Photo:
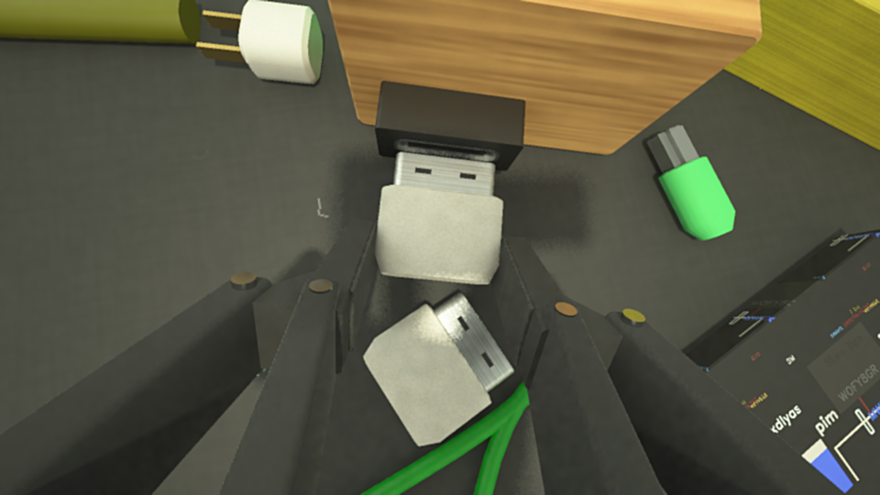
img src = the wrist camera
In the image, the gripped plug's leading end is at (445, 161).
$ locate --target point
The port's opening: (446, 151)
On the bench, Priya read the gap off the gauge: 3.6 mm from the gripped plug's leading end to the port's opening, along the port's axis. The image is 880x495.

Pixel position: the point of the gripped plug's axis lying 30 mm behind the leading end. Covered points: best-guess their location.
(437, 250)
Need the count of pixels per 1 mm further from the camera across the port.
1.3
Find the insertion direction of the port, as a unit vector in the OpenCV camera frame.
[0.09, -0.98, 0.18]
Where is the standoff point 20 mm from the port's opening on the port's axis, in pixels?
(441, 209)
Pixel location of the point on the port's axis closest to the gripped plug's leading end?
(445, 161)
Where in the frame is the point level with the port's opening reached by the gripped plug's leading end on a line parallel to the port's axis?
(446, 151)
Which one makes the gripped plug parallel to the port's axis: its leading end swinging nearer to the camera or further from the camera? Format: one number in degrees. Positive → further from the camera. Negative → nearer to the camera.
0.0
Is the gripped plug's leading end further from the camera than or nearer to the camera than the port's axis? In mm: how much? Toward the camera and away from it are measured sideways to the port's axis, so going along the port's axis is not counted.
0 mm
